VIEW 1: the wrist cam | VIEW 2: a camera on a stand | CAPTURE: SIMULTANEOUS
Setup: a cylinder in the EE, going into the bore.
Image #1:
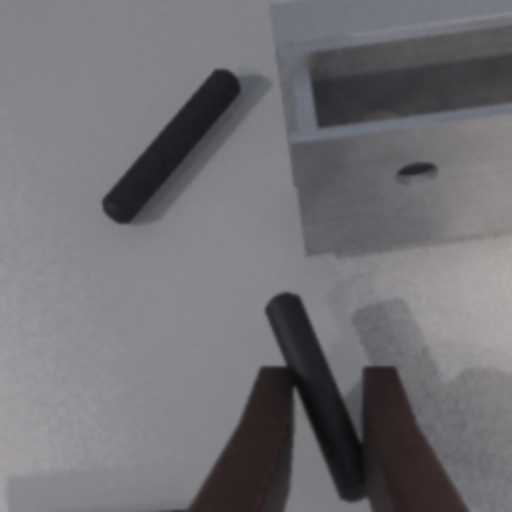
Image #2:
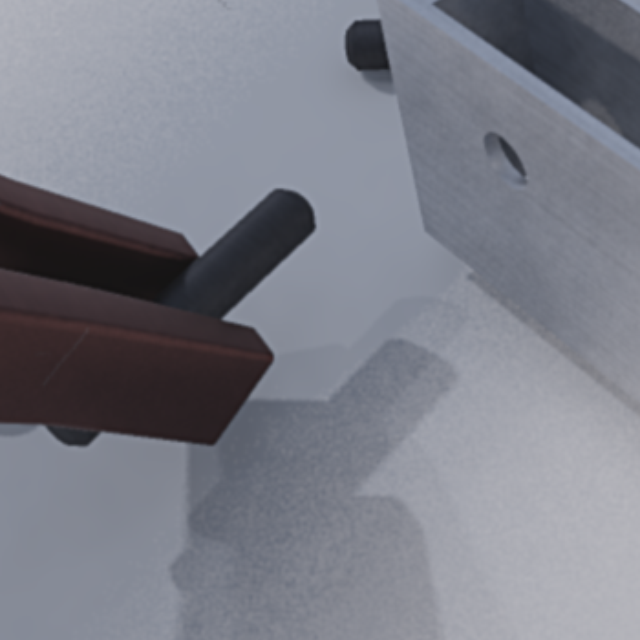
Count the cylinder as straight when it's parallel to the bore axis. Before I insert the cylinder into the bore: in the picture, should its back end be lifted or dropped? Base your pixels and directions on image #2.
Lifted
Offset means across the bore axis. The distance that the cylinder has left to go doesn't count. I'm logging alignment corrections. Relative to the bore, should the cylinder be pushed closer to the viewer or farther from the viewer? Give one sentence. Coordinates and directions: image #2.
It should be pushed closer to the viewer.
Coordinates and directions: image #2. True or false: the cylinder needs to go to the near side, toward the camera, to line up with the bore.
True
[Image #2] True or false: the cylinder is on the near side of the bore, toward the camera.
False
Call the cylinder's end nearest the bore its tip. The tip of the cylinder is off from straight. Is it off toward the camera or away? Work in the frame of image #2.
away
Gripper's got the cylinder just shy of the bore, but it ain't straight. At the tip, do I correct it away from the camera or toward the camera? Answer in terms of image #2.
Toward
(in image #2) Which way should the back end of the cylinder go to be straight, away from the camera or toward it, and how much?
Away from the camera, 10 degrees.
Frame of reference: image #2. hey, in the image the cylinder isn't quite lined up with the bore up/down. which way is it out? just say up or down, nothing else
up
